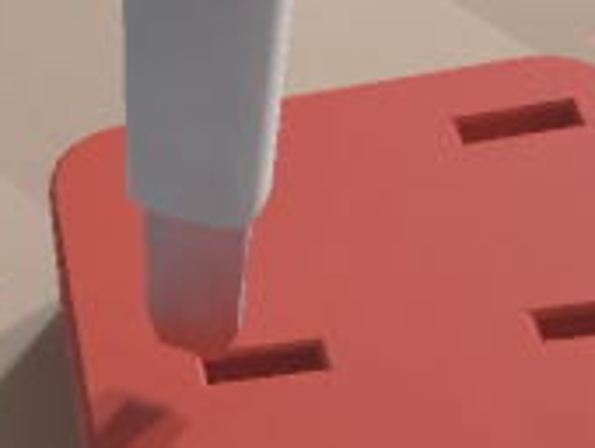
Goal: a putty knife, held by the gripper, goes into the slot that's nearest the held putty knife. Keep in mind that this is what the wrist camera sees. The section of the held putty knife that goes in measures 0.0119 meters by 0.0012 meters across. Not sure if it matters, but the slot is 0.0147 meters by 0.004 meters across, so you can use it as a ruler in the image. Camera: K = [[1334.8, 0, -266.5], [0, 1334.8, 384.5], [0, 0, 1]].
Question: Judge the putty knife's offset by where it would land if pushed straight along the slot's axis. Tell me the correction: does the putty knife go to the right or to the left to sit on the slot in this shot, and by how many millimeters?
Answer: To the right, 9.0 millimeters

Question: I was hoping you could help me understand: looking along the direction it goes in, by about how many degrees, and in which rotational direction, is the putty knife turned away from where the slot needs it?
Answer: 31° clockwise

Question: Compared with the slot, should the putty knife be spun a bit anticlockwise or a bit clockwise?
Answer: anticlockwise

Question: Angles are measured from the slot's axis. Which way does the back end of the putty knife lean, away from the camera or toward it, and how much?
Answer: Toward the camera, 2 degrees.
